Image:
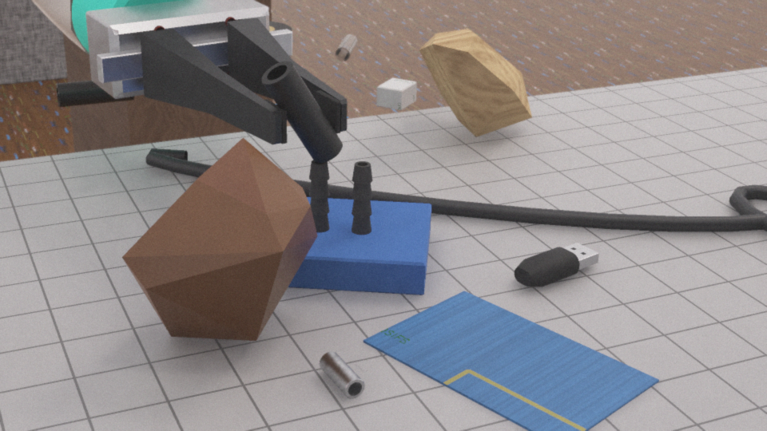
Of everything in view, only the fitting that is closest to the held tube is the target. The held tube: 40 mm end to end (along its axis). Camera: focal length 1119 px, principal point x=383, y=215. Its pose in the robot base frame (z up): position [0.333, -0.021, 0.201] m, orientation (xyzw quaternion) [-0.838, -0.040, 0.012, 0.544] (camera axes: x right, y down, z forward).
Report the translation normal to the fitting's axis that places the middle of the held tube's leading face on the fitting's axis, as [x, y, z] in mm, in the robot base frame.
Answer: [-3.1, -2.6, 0.0]

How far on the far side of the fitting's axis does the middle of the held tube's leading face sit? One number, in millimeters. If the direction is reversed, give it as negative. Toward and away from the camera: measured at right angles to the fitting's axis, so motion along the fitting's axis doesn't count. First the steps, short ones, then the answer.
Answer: Lower end at x=328, y=151, fitting at x=319, y=161
Gap along the axis ≈ 3.4 mm
Pushed straight on, it lands at x=328, y=159
Its miss has a component of 2.1 px away from the camera
Scale that way ≈ 0.94 px/mm
Offset = 2.1 / 0.94 = 2.2 mm
So: 2.2

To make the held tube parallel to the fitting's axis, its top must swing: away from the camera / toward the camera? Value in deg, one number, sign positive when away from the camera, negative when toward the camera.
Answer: 15

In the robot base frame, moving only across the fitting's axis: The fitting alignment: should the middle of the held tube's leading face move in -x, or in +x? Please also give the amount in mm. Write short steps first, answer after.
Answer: Move right ≈ -3.4 mm, along [0.99, 0.13, 0.00]
Move away from the camera ≈ -2.2 mm, along [-0.13, 0.99, 0.00]
x: -3.4 × 0.99 + -2.2 × -0.13 = -3.1 mm
So: -x, 3.1 mm

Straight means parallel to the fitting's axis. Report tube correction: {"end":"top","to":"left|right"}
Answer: {"end":"top","to":"right"}

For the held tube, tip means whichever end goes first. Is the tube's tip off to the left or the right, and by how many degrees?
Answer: The right, 28°

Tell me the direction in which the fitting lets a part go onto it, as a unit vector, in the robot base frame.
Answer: [0.00, 0.00, -1.00]

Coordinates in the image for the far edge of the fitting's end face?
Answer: x=319, y=159

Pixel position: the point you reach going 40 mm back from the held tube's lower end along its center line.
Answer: x=277, y=73

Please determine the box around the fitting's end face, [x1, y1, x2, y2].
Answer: [311, 159, 327, 164]

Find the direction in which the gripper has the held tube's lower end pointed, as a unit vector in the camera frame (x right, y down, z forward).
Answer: [0.43, 0.69, 0.58]

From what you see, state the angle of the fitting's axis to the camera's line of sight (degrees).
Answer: 69°

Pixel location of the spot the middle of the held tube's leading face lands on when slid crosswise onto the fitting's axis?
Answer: x=319, y=153
